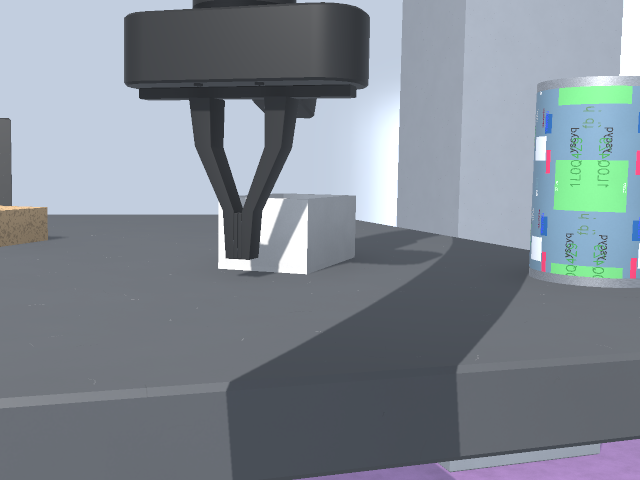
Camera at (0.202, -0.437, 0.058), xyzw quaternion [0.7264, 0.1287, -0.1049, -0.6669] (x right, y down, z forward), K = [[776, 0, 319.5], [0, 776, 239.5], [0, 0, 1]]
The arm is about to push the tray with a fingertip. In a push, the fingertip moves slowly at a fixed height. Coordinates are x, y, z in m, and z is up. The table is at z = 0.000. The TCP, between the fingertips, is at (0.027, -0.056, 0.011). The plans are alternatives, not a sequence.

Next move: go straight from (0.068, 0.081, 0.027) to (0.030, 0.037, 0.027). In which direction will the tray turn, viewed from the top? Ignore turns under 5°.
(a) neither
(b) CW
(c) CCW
c

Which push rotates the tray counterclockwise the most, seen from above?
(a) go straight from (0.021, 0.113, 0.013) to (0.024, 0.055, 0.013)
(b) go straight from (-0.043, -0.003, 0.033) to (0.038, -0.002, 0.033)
(b)

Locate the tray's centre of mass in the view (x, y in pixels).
(292, 235)
